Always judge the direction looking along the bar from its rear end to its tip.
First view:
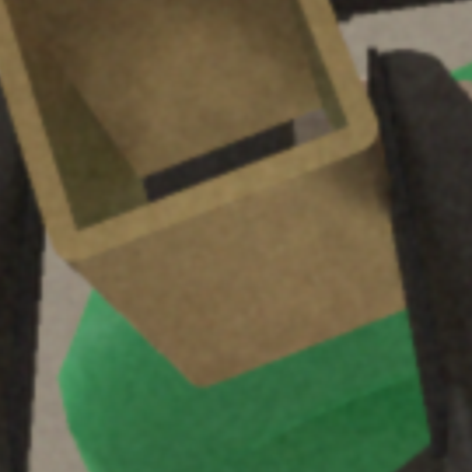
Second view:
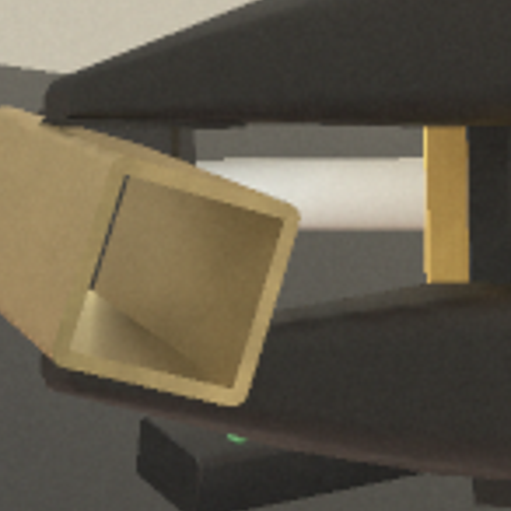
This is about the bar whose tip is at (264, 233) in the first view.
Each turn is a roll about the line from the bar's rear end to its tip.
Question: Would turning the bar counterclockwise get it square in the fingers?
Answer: No
